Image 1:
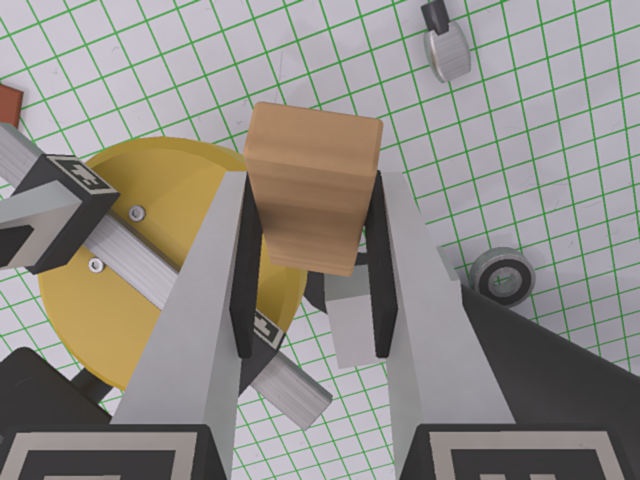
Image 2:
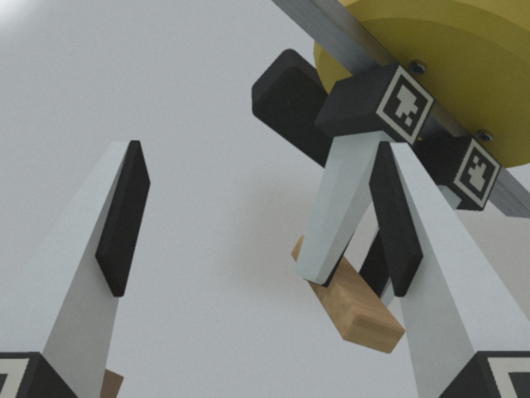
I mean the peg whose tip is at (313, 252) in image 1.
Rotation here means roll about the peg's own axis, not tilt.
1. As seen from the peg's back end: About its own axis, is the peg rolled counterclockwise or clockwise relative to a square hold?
clockwise
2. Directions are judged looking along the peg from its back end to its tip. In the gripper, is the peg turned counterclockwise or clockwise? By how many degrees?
10° clockwise
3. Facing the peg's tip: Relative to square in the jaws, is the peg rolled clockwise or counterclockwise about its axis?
counterclockwise
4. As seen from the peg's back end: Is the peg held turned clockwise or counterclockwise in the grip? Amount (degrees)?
10° clockwise
